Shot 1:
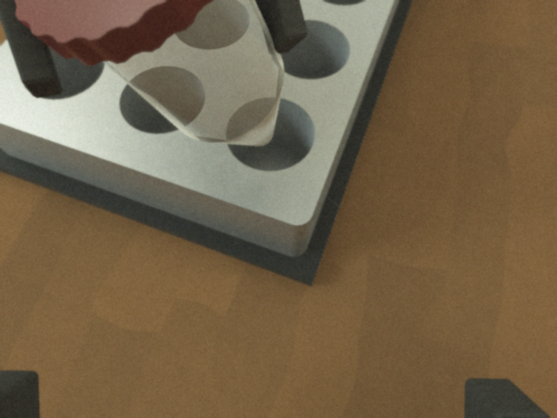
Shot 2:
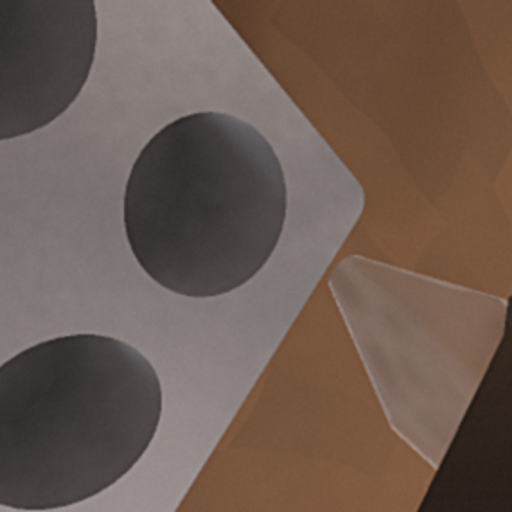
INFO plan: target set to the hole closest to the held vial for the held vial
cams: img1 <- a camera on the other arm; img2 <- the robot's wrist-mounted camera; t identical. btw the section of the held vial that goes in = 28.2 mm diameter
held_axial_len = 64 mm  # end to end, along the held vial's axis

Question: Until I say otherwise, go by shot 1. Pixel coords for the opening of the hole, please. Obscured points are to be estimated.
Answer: (270, 132)
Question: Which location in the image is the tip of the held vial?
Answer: (261, 134)
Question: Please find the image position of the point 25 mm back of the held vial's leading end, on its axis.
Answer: (224, 85)
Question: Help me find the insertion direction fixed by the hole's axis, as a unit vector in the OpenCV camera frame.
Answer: [0.00, 0.43, 0.91]
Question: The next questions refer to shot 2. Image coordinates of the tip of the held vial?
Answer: (344, 272)
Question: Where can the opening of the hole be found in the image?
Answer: (213, 209)
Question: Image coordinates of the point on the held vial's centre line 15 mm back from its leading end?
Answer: (408, 327)
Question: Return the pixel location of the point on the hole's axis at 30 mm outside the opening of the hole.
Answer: (352, 272)
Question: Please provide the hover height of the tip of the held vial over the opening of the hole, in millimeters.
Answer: 17.6
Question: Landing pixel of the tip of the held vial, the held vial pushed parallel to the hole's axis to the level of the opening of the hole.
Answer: (272, 238)
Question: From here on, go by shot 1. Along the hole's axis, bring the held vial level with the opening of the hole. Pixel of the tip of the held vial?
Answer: (263, 167)
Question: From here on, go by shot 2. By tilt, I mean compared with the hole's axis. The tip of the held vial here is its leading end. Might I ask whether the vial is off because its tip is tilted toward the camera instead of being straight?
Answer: Yes
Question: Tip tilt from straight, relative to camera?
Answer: 10° toward the camera.
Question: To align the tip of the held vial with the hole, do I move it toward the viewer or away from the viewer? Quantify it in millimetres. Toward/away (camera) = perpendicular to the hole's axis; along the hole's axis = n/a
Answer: 13.3 mm toward
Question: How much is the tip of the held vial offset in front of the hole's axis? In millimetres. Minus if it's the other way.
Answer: -13.3
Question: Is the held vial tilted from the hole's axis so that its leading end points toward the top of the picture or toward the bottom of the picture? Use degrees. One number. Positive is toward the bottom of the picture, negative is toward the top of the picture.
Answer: -16
